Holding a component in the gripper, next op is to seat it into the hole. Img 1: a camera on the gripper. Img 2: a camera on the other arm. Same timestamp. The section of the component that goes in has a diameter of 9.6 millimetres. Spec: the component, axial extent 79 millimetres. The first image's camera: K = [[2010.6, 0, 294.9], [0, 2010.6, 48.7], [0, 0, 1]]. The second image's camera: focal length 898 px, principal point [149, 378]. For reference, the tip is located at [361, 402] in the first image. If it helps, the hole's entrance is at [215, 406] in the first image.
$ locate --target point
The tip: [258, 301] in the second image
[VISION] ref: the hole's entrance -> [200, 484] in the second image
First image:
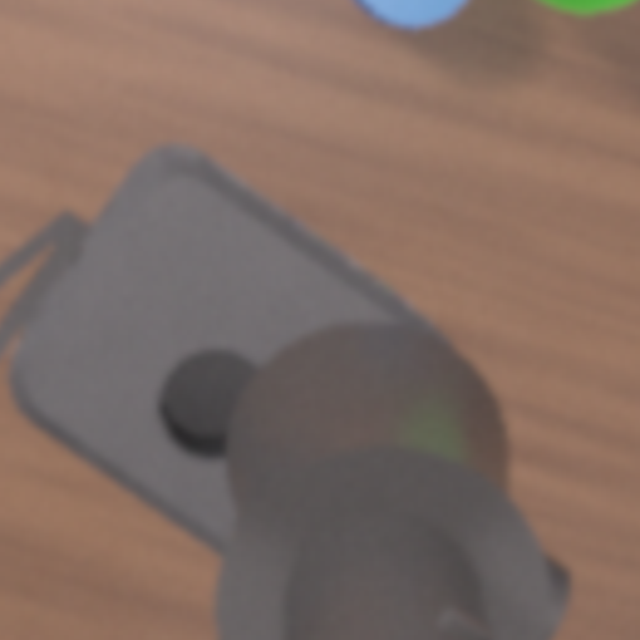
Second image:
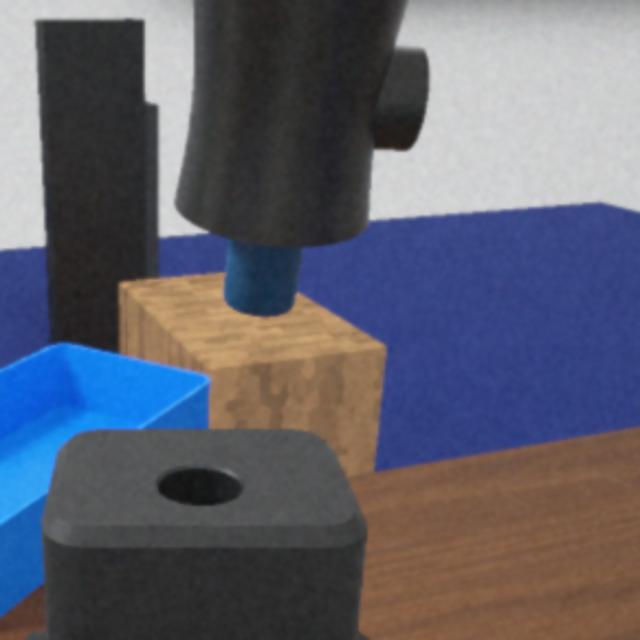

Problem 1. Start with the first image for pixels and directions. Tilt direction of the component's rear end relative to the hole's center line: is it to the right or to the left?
Left
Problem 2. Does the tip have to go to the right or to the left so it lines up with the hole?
Left
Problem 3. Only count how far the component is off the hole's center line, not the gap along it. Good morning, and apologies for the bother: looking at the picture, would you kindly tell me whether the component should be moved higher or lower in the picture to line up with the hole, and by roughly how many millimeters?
Lower, by 4 mm
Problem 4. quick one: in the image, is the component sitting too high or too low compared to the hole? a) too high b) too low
a
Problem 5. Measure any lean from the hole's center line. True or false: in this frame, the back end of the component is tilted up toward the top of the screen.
False
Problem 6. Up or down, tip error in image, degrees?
Up 11°
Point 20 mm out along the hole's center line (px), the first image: [224, 443]
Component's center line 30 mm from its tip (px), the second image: [289, 68]
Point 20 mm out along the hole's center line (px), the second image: [203, 338]
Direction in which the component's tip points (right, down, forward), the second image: [-0.05, 0.85, 0.53]
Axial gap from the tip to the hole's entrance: 22 mm
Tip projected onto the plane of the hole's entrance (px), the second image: [251, 449]
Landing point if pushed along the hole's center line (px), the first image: [337, 366]
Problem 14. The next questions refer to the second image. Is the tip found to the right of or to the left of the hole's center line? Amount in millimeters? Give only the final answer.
Right, 7 mm
